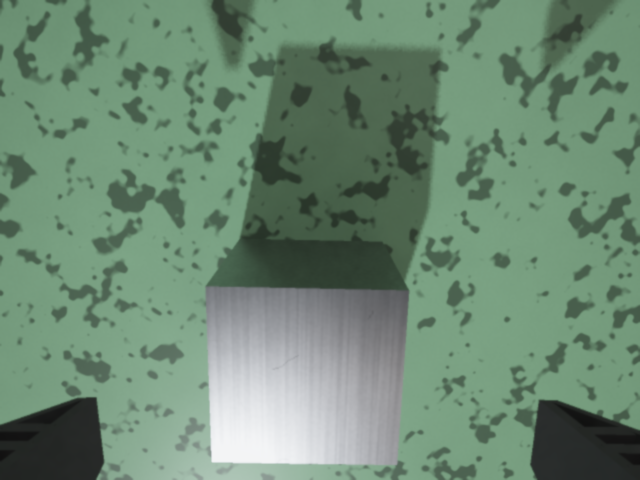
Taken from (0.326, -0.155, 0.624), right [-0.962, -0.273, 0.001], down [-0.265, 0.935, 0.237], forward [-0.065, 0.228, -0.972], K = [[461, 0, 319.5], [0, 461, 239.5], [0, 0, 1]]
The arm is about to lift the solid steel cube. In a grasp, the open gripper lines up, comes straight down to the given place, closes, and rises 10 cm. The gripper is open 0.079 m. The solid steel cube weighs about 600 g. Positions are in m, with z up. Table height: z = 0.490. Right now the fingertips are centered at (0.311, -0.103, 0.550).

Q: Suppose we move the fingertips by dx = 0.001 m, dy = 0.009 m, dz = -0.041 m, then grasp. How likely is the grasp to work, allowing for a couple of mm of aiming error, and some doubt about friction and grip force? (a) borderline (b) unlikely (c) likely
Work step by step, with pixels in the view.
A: Open fingertips: (162, 362) and (450, 364)
Their height above the table: 0.019 m
Way in: clear.
The fingers overlap it by 0.024 m from their tips.
Width at the pads: 0.042 m
Once gripped, the pads press on it head-on.
Weight: about 600 g
Center of mass: (308, 337), 0.009 m horizontally from the middle of where it's gripped
The pads can hold that.
Answer: c

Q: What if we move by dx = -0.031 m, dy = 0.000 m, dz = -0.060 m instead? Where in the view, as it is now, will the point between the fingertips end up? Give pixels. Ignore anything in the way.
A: (415, 333)

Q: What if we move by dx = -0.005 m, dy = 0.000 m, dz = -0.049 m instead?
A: (336, 325)

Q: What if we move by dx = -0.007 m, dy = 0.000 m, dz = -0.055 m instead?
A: (340, 319)
